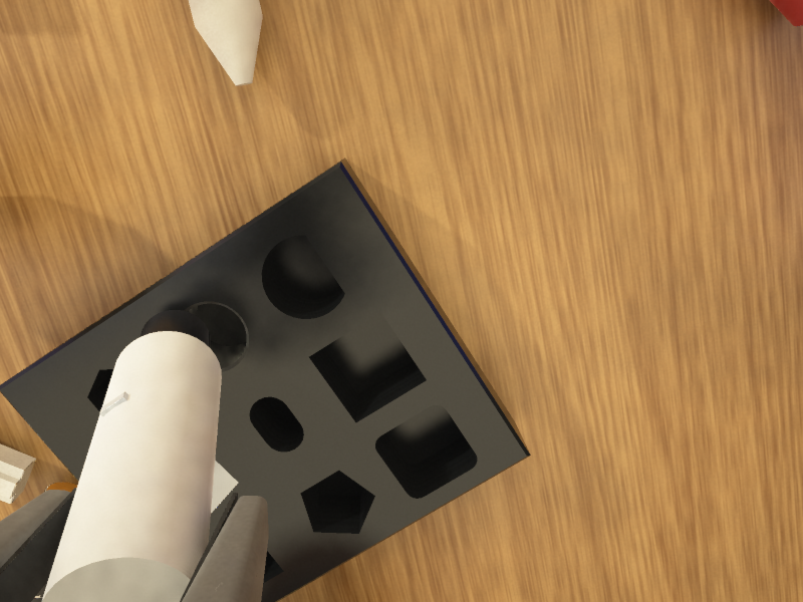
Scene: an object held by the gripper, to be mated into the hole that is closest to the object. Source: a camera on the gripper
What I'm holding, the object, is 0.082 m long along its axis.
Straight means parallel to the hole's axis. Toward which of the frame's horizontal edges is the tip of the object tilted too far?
Toward the top edge
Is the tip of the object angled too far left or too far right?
Too far left
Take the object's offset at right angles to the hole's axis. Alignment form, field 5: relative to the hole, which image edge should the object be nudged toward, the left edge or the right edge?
Right edge
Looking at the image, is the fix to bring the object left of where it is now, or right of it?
The fix is to bring it right.
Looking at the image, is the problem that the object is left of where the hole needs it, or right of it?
It's left of it.
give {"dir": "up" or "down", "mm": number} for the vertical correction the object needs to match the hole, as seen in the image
{"dir": "down", "mm": 0.6}
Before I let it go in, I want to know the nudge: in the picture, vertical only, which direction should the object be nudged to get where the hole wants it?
Down
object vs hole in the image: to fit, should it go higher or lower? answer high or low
low
